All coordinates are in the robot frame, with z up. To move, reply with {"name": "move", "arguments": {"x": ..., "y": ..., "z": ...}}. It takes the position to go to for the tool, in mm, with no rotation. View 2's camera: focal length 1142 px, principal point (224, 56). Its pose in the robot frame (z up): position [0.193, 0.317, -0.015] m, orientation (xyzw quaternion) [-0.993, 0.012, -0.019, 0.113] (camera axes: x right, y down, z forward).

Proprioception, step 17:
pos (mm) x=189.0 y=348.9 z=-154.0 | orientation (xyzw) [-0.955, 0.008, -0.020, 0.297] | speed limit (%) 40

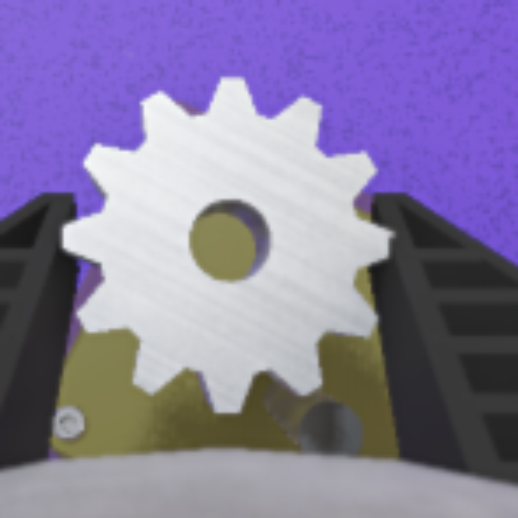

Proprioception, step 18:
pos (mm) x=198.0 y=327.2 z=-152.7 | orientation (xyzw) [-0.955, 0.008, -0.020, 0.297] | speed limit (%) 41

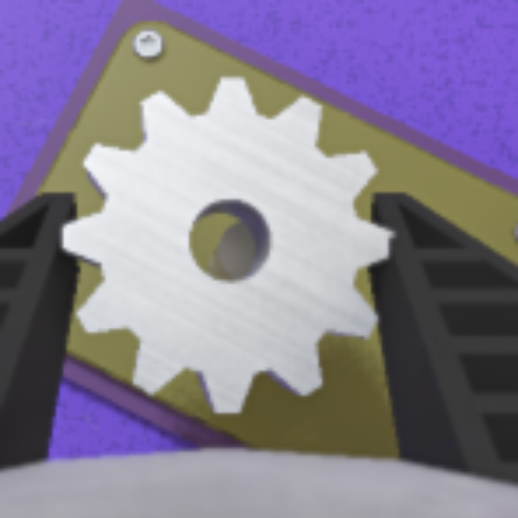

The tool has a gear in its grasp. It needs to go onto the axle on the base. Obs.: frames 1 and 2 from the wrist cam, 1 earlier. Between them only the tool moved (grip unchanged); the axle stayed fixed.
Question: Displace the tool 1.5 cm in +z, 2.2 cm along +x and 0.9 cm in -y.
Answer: {"name": "move", "arguments": {"x": 220.0, "y": 318.2, "z": -137.7}}
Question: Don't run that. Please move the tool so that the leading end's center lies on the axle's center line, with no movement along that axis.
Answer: {"name": "move", "arguments": {"x": 201.8, "y": 327.3, "z": -152.7}}
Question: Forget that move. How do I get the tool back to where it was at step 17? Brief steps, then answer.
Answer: Now at x=198.0 y=327.2 z=-152.7
Move by x=-9.0 y=21.7 z=-1.3
x: 198.0 - 9.0 = 189.0
y: 327.2 + 21.7 = 348.9
z: -152.7 - 1.3 = -154.0
Answer: {"name": "move", "arguments": {"x": 189.0, "y": 348.9, "z": -154.0}}
